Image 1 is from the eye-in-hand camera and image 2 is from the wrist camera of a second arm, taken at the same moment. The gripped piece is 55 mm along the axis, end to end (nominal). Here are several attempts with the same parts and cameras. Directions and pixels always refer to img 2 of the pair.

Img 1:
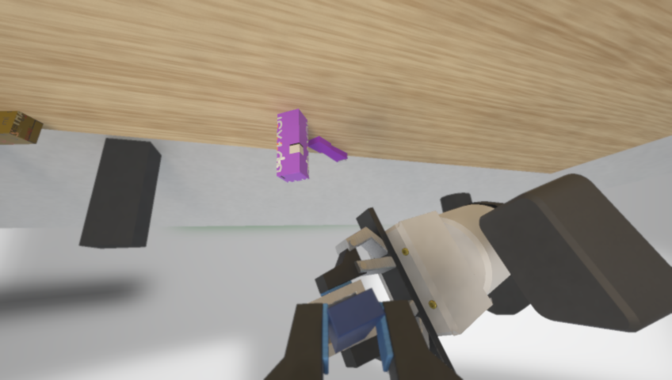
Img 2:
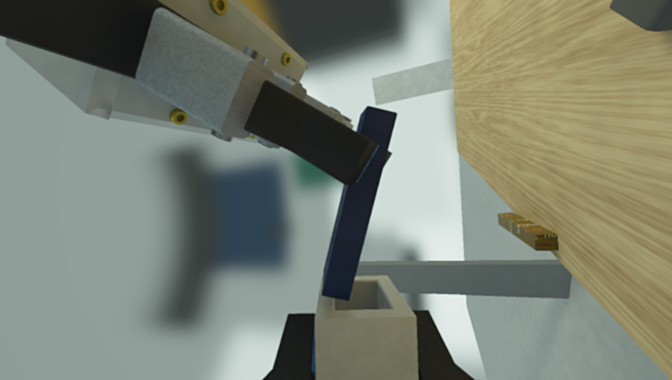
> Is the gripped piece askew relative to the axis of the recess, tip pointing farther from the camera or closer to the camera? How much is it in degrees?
Farther, 11°
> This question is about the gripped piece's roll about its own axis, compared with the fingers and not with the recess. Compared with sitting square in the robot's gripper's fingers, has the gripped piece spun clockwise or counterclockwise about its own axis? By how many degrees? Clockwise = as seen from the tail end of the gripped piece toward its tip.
Counterclockwise, 22°
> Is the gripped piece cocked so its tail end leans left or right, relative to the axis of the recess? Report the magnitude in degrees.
Right, 14°
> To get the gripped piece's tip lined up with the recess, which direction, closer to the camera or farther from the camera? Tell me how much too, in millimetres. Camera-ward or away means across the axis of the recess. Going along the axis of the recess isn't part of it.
Closer, 0.2 mm
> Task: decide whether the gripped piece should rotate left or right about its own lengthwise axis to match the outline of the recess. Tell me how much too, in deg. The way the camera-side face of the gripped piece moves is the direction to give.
Left, 1°
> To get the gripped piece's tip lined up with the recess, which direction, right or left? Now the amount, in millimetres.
Right, 7.8 mm
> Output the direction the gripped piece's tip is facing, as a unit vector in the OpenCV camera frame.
[-0.22, 0.96, 0.16]

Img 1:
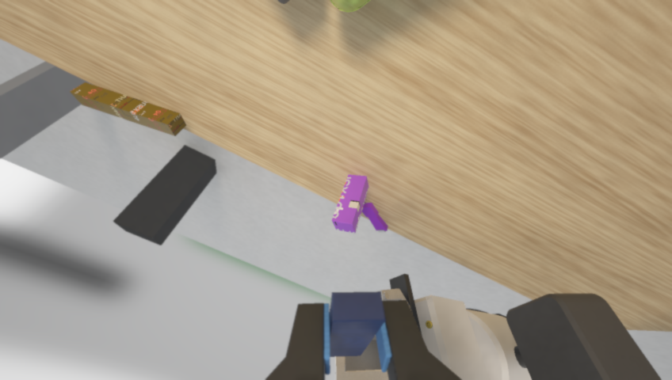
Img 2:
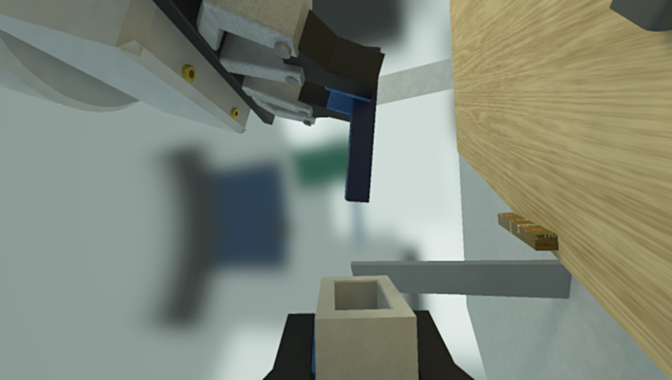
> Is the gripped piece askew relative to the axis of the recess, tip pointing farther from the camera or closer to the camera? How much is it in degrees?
Farther, 2°
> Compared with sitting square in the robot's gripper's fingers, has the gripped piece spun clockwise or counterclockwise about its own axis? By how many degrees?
0°
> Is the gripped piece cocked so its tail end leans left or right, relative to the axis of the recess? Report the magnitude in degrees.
Right, 5°
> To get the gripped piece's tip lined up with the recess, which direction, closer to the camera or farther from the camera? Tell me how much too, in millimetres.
Closer, 13.5 mm
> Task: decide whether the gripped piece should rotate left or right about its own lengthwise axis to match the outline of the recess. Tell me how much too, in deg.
0°
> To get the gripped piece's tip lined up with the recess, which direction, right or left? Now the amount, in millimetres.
Right, 0.3 mm
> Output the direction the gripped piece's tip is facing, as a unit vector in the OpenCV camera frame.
[-0.07, 1.00, 0.01]
